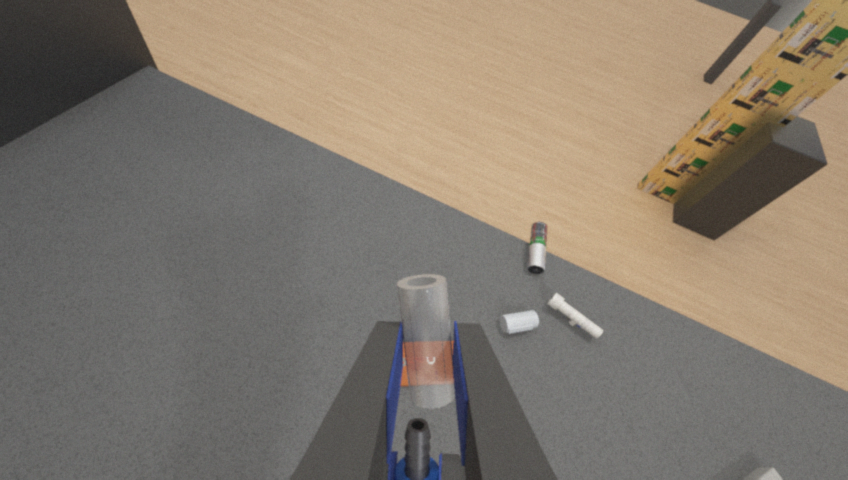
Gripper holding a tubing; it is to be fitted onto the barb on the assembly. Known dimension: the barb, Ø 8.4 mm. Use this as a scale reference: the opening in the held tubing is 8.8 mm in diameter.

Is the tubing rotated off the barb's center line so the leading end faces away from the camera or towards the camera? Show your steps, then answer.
If it were straight, the tubing would be seen about 55° from end-on
It's seen about 57° from end-on
Its back end leans 57 - 55 = 2° away from the camera, so its leading end points towards the camera
So: Towards

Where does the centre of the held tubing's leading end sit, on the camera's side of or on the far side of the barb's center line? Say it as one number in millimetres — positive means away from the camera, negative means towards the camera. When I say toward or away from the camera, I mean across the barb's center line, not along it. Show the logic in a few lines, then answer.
Leading end at [433, 394], barb at [417, 425]
Gap along the axis ≈ 11.2 mm
Pushed straight on, it lands at [432, 426]
Its miss has a component of 0.8 px towards the camera
Scale that way ≈ 2.28 px/mm
Offset = 0.8 / 2.28 = 0.4 mm
So: -0.4

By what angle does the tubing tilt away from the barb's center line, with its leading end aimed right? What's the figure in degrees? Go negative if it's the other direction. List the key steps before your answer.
Leading end at [433, 394]
30 mm back along its center line: [423, 300]
If it were straight, that would be at [435, 302]
The difference has a component of 11.9 px left
At about 3.47 px/mm, that's 11.9 / 3.47 = 3.4 mm
Its back end leans asin(3.4 / 30) = 7° that way, so its leading end points right
So: 7
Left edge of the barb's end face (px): [407, 424]
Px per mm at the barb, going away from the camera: 2.3
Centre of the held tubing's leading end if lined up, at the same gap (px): [418, 393]
